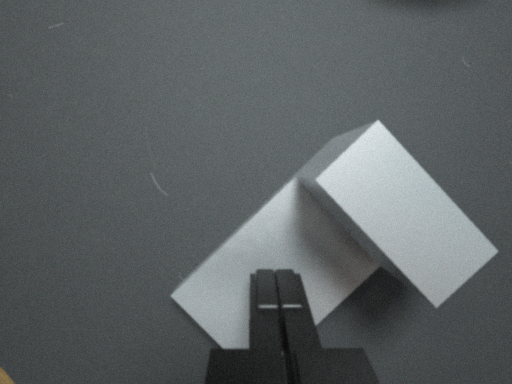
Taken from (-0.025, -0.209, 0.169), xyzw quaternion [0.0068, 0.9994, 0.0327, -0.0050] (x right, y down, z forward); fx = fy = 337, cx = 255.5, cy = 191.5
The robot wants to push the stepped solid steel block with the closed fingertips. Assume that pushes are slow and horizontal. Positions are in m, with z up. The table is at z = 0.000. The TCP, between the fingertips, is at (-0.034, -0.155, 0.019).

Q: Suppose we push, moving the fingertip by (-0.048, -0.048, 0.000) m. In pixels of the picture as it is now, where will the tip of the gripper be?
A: (382, 180)

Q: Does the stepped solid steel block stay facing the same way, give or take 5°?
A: Yes
